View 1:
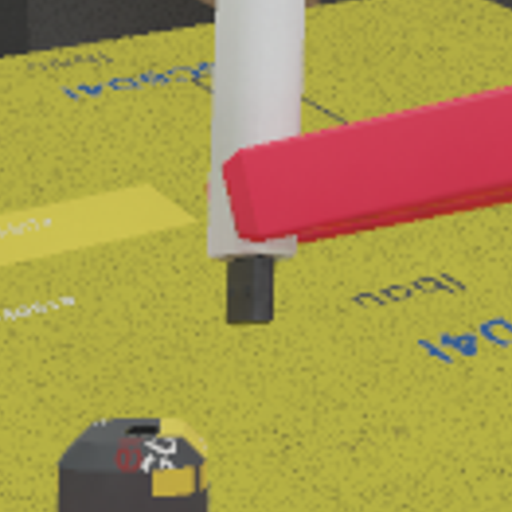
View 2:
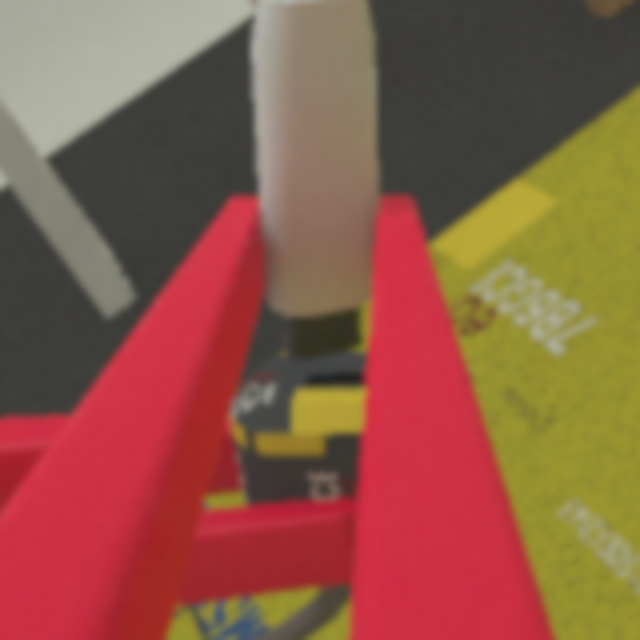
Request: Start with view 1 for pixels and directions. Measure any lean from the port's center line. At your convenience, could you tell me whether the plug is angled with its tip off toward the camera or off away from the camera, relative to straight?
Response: Toward
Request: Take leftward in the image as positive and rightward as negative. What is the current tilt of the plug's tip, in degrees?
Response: 2.9°
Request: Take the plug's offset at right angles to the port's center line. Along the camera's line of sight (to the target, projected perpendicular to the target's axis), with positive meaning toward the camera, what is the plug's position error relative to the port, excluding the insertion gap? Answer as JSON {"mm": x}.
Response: {"mm": -1.2}
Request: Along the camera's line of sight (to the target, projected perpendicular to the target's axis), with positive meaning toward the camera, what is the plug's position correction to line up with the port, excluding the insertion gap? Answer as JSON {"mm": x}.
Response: {"mm": 1.2}
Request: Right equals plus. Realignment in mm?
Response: -11.4 mm
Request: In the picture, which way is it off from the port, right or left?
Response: right
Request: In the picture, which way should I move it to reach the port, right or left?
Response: left
